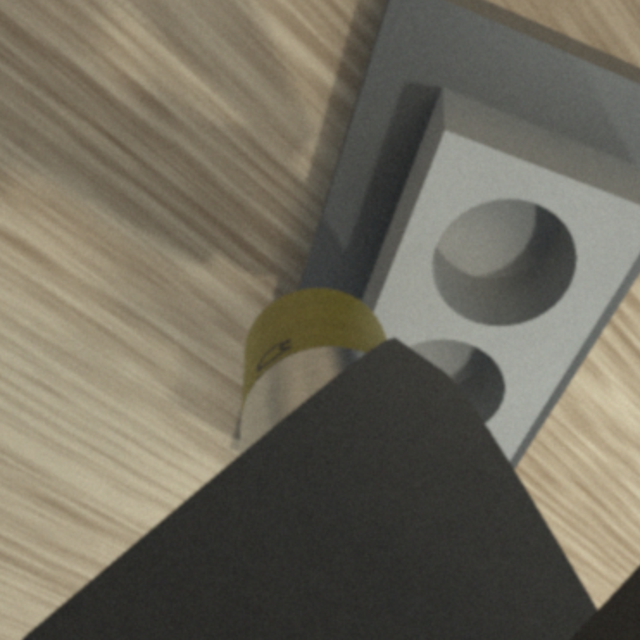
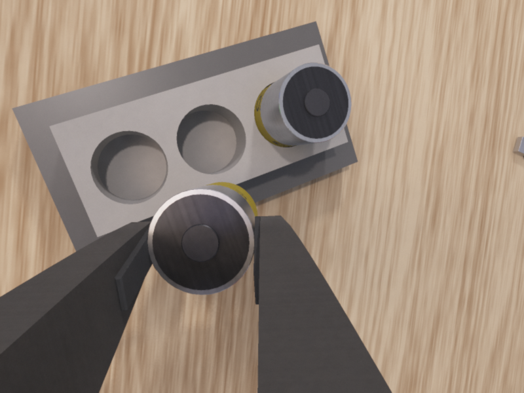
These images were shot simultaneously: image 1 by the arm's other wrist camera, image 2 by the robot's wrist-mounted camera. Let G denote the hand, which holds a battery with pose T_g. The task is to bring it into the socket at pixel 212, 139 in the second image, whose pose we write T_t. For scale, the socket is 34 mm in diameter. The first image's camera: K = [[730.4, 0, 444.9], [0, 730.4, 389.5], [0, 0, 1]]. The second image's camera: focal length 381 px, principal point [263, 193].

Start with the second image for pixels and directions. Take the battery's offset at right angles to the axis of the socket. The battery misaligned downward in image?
Yes
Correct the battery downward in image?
No
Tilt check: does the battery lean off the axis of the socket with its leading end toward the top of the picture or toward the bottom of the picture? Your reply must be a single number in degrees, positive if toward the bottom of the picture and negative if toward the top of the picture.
1
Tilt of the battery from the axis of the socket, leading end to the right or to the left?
Right
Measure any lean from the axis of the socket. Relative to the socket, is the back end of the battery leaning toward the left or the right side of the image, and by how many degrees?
Toward the left side, 16 degrees
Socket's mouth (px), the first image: [441, 391]
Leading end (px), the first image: [317, 354]
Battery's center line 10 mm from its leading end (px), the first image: [320, 373]
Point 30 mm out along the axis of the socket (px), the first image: [444, 472]
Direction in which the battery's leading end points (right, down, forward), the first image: [-0.22, -0.45, 0.86]
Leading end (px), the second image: [222, 217]
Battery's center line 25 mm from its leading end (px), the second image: [215, 225]
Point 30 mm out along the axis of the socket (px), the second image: [223, 135]
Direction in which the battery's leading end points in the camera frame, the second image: [0.00, -0.07, 1.00]
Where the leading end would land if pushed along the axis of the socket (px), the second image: [218, 213]
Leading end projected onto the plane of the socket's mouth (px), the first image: [323, 323]
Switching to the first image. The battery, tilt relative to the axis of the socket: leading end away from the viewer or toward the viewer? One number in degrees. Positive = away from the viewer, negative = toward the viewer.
13
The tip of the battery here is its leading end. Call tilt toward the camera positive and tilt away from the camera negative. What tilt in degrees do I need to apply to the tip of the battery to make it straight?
+13°
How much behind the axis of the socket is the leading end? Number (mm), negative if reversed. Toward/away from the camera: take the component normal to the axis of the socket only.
-19.0
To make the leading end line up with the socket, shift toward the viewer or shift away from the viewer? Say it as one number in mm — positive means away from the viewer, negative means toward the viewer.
19.0
